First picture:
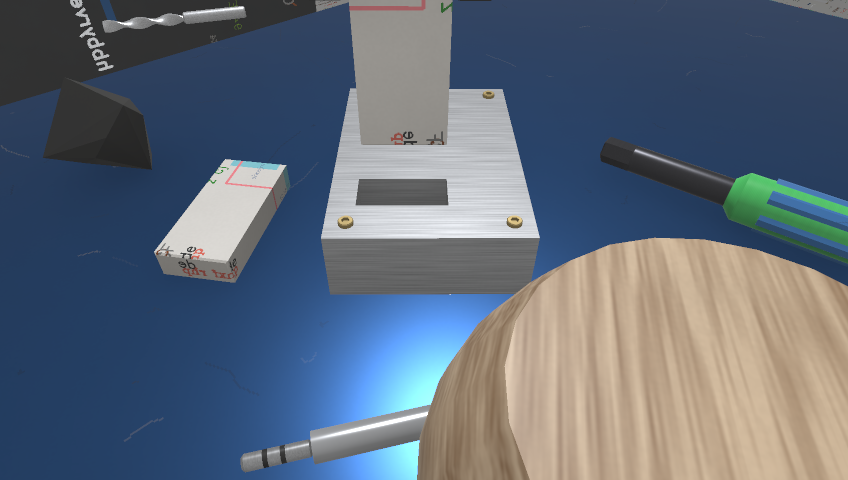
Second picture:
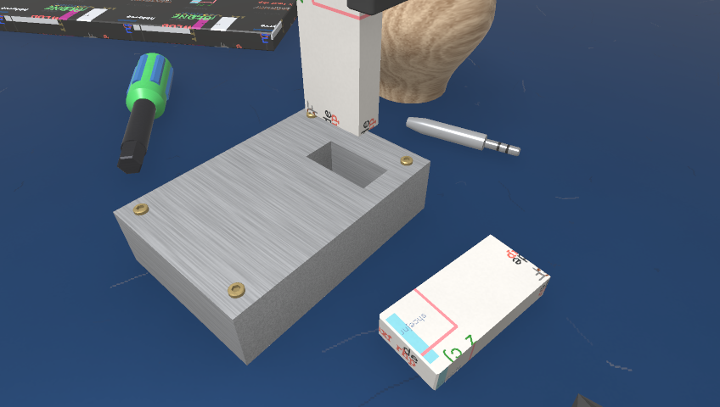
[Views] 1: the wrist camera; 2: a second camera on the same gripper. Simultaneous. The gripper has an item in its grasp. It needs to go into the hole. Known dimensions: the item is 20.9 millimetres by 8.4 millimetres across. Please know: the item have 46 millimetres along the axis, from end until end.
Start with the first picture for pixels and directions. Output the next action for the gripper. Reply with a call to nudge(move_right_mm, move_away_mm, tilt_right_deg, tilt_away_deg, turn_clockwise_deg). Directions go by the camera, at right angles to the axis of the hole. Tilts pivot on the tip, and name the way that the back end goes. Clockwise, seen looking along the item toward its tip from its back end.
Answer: nudge(-0.8, -1.0, 0, 0, 0)
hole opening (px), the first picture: (402, 191)
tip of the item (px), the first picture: (404, 136)
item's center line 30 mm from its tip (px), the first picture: (401, 14)
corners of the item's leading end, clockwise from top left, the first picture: (365, 129), (443, 129), (444, 144), (363, 145)
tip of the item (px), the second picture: (341, 118)
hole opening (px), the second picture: (346, 163)
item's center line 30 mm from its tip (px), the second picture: (338, 14)
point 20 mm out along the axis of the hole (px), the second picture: (345, 107)
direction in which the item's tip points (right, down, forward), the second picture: [-0.01, 0.74, 0.67]
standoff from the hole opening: 16 mm
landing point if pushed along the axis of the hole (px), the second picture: (342, 163)
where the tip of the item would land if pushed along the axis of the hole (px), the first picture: (405, 189)
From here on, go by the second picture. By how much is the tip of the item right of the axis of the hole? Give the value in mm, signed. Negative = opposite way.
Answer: -1
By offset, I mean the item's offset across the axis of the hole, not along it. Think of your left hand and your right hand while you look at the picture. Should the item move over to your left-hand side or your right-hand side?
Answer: It should move over to the right-hand side.
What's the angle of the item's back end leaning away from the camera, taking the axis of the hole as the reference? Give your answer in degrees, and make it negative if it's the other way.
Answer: 0
